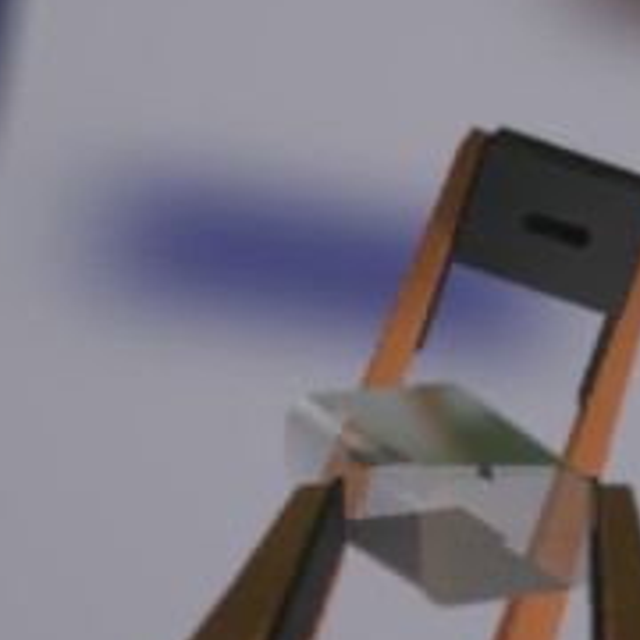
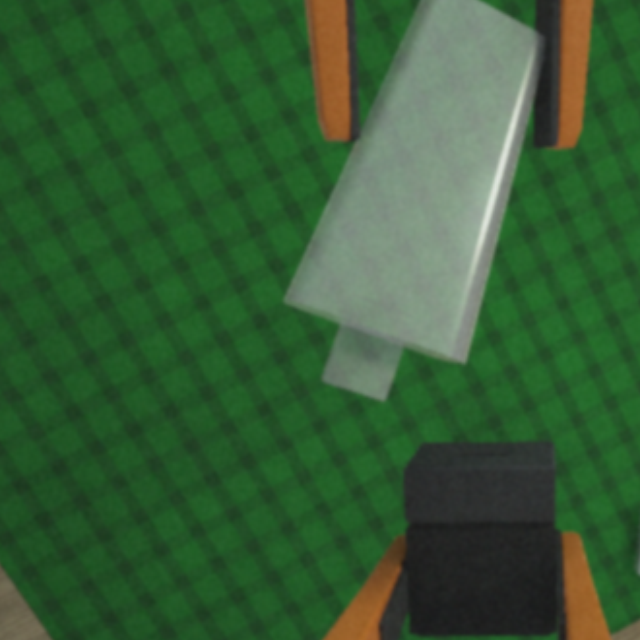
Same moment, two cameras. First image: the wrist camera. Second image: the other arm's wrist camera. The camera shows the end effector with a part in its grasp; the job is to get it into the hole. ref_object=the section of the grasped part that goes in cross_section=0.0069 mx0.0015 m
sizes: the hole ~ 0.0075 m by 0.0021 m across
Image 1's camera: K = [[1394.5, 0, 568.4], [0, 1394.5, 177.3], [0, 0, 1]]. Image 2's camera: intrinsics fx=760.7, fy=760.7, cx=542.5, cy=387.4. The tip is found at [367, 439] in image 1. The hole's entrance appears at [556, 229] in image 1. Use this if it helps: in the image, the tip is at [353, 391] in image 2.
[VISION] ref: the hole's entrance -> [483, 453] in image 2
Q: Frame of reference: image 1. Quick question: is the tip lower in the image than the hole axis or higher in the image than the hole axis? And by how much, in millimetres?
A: lower, 19.5 mm

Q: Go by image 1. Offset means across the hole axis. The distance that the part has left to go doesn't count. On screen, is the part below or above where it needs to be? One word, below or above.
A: below

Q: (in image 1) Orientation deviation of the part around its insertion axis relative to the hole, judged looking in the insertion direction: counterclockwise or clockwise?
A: counterclockwise

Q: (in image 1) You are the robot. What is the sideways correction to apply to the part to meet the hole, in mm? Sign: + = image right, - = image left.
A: +18.8 mm

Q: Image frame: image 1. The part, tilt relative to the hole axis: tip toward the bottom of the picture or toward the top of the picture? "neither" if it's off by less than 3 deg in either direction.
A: down

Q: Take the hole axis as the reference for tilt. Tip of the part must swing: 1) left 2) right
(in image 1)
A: 2

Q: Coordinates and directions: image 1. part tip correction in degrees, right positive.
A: 22

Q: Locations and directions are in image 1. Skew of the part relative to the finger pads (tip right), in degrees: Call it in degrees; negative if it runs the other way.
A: -23
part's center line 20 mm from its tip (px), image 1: [425, 479]
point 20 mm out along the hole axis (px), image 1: [555, 255]
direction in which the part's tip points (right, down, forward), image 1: [-0.38, 0.00, 0.92]
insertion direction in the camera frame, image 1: [0.00, -0.09, 1.00]
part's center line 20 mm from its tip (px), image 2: [416, 212]
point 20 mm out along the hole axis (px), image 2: [480, 308]
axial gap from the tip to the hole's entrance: 12.9 mm
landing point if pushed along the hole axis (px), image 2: [359, 510]
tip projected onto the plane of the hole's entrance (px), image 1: [383, 407]

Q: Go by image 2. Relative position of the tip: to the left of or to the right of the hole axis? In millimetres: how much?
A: left, 15.0 mm
